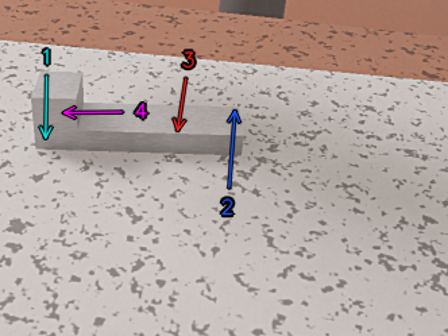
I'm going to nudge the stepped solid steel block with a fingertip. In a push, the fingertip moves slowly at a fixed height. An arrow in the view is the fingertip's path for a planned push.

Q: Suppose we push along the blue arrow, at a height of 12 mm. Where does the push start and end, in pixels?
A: From (229, 187) to (234, 111)

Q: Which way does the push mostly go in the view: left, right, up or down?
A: up

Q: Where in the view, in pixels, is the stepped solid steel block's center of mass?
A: (120, 121)

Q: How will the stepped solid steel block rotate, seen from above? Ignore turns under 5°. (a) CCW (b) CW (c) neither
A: a
